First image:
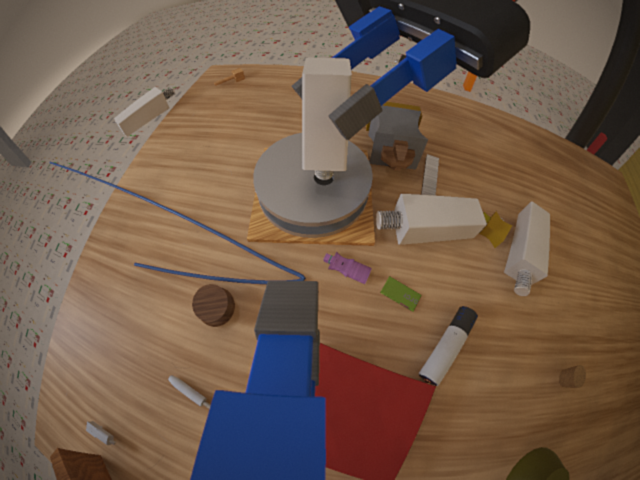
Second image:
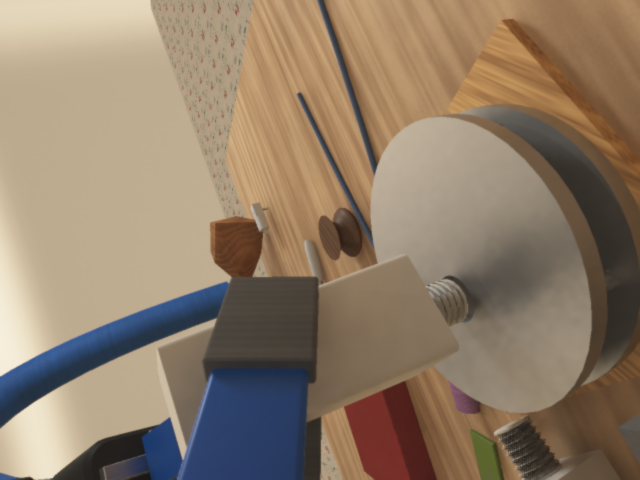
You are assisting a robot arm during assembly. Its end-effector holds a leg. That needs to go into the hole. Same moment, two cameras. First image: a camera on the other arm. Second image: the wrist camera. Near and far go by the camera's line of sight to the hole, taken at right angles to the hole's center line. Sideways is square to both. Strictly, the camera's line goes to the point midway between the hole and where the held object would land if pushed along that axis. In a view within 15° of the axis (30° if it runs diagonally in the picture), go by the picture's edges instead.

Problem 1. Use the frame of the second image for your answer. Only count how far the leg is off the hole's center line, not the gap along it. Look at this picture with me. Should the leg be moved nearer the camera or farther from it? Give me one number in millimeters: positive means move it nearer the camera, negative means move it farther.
-1.9 mm
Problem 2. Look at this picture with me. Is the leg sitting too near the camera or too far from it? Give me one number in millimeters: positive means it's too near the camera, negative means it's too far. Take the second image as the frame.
+1.9 mm
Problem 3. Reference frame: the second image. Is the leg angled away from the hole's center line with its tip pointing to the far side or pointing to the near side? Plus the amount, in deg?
5 degrees to the far side
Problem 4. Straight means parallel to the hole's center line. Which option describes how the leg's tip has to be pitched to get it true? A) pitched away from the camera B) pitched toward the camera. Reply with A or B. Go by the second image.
B
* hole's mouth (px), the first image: [323, 177]
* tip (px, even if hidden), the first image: [324, 173]
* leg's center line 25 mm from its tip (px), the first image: [324, 150]
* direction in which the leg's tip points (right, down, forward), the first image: [-0.01, 0.52, 0.86]
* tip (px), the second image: [452, 300]
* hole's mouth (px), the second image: [456, 299]
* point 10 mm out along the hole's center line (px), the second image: [433, 308]
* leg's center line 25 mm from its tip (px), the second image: [395, 323]
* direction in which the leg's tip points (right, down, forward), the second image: [0.87, -0.23, 0.44]
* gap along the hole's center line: 0.0030 m
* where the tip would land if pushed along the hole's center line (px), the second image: [458, 297]
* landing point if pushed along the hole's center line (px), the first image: [324, 175]
